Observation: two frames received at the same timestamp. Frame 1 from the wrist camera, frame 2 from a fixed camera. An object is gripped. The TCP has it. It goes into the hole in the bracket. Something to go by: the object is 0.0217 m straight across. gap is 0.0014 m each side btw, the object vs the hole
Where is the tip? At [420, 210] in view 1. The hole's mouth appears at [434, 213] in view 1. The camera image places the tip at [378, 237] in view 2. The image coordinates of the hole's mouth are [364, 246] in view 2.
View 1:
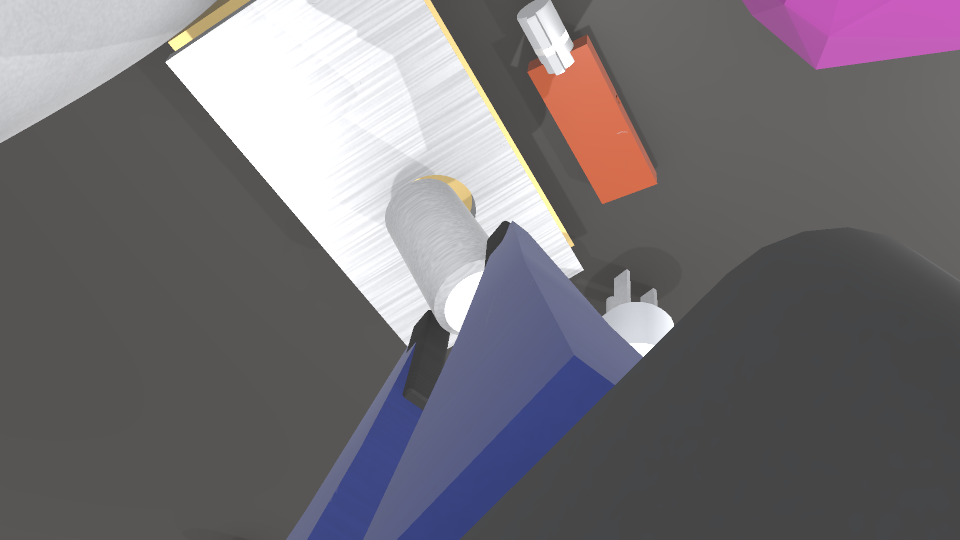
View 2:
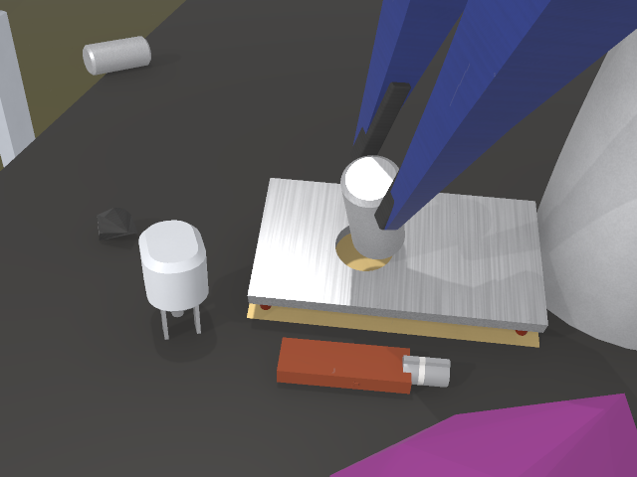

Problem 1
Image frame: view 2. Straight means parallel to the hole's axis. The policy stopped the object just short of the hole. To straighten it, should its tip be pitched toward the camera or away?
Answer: Its tip should be pitched toward the camera.
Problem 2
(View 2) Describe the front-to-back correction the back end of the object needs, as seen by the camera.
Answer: Leaning away from the camera
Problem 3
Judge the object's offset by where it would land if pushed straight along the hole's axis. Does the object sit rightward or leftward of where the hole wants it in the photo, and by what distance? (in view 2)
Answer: Rightward, 5.2 mm
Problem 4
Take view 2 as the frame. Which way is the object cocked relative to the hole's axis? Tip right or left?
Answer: right
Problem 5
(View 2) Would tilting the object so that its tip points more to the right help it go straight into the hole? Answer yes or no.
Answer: no
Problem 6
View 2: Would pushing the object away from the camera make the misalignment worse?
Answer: Yes
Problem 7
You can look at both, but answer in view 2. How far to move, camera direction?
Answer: 2.2 mm toward the camera.
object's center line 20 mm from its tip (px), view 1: [444, 246]
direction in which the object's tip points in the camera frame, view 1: [-0.37, -0.53, 0.76]
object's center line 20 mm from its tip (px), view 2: [375, 214]
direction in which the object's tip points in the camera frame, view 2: [0.15, 0.44, 0.88]
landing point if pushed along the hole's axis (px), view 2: [377, 243]
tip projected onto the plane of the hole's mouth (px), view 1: [418, 203]
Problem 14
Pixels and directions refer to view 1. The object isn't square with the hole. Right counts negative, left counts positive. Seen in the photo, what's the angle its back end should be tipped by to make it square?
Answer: 10.1°
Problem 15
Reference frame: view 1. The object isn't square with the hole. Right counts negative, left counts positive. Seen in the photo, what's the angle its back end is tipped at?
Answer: -10.1°
